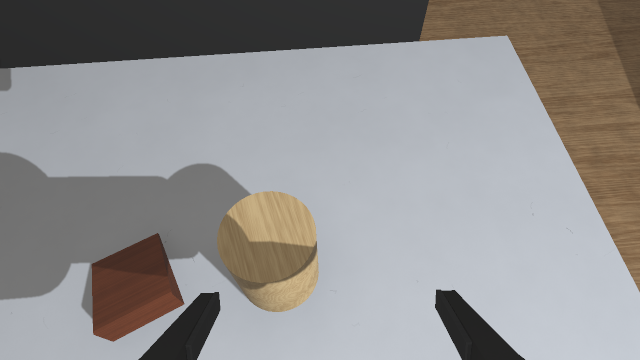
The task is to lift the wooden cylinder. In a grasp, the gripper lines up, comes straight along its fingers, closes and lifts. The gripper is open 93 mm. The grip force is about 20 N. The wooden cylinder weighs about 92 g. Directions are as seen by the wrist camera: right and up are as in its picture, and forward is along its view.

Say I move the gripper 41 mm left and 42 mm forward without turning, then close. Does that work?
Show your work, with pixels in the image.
Open fingertips: [165, 277] and [336, 275]
Their height above the table: 59 mm
Way in: clear.
The fingers overlap it by 7 mm from their tips.
They only catch its edge, so the first finger pushes it aside.
Answer: No

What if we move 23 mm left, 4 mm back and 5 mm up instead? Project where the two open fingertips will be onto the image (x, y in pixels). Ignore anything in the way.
[164, 292] and [384, 290]

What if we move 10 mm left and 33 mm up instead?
[196, 223] and [411, 220]
